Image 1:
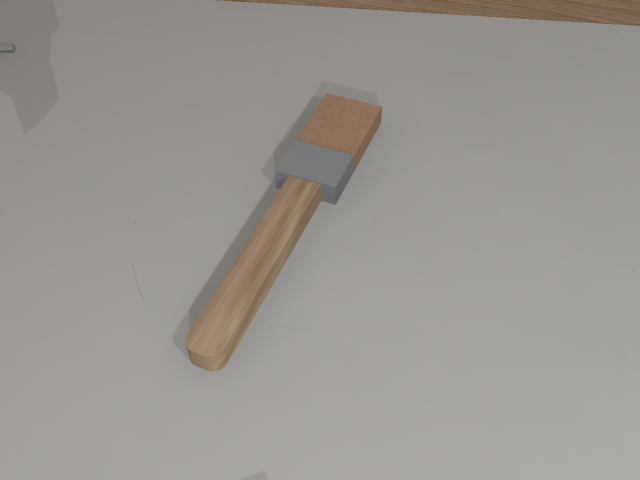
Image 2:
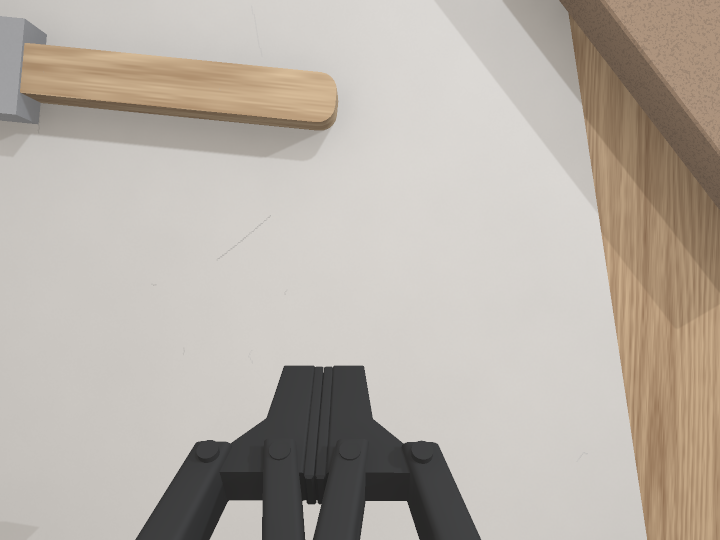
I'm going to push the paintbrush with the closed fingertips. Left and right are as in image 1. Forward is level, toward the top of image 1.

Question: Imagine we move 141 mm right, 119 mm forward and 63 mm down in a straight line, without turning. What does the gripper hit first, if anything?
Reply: The paintbrush
